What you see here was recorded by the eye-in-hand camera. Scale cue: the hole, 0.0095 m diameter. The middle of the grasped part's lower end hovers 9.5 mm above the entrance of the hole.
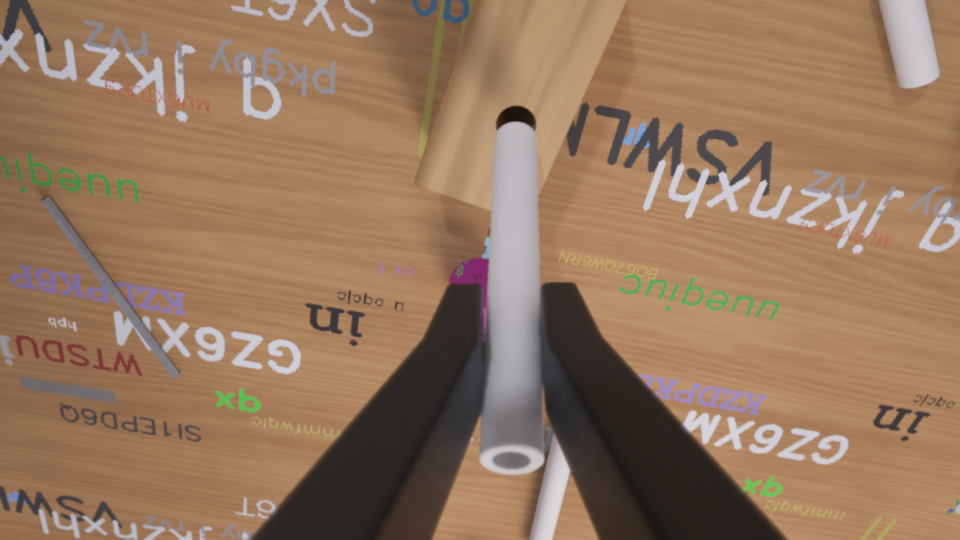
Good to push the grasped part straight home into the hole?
No. Tilt the grasped part's tail end 16 deg nearer to the camera, pivoting on its tip. Then slide it straight in.

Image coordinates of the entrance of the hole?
[516, 125]

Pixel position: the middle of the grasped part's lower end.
[515, 139]

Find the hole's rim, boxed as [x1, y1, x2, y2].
[495, 105, 536, 144]

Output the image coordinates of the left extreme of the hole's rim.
[495, 125]

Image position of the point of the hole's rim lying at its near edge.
[515, 105]

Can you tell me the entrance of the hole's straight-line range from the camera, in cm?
15.5 cm

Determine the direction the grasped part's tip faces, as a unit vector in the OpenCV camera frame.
[0.03, -0.73, 0.69]

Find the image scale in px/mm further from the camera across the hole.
4.1

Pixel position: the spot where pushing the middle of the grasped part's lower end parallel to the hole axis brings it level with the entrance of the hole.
[515, 125]

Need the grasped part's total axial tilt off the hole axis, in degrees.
16 deg
